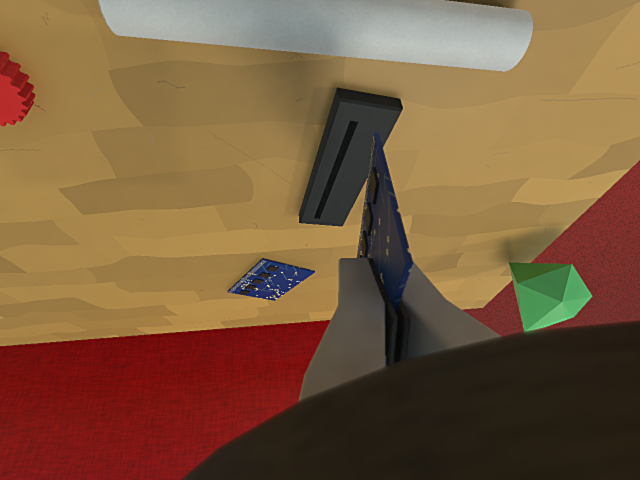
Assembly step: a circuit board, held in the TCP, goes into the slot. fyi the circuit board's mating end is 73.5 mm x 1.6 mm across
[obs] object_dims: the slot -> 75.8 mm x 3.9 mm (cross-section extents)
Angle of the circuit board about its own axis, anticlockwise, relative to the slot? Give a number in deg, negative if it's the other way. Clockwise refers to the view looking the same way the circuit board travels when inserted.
+13
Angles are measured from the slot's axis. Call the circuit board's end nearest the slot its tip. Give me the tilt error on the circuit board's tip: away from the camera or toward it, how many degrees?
Away from the camera, 10°
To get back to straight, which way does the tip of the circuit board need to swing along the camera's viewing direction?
Toward the camera
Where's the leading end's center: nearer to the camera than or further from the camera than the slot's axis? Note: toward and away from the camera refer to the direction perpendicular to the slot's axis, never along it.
Nearer
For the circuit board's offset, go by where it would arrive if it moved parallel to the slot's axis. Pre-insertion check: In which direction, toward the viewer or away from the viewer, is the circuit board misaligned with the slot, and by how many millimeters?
Toward the viewer, 28.9 mm
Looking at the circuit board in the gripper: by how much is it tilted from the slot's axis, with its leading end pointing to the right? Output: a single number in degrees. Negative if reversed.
+1
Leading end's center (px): [364, 217]
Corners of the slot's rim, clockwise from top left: [350, 120], [358, 121], [319, 218], [313, 218]
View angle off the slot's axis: 49°
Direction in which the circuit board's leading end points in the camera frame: [-0.03, -0.75, 0.66]
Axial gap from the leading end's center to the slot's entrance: 47.7 mm
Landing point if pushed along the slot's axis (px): [350, 133]
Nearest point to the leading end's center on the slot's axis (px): [340, 256]
